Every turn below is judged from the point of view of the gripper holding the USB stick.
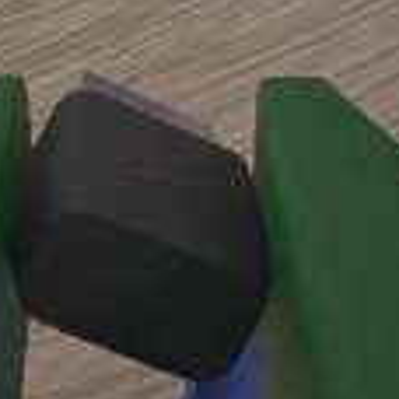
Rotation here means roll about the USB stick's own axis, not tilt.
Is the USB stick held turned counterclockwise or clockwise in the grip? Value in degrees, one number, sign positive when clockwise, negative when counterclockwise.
25.8
